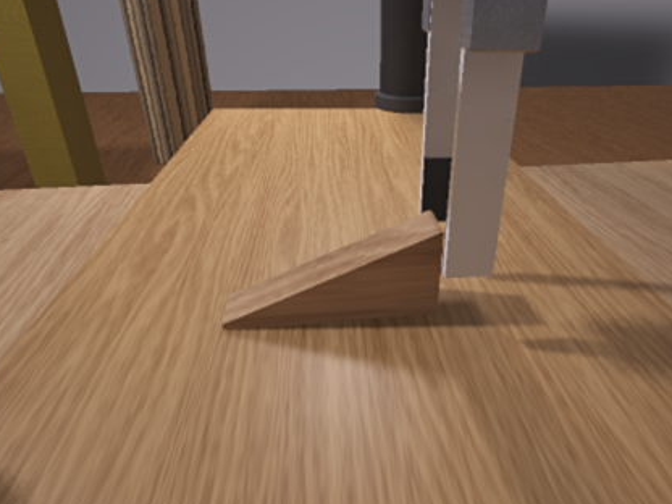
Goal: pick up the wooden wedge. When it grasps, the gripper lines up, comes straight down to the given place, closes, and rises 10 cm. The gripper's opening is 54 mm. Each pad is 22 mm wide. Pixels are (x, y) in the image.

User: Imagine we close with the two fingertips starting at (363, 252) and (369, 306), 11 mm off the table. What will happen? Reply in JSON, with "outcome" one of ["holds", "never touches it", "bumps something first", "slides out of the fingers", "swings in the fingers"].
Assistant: {"outcome": "holds"}
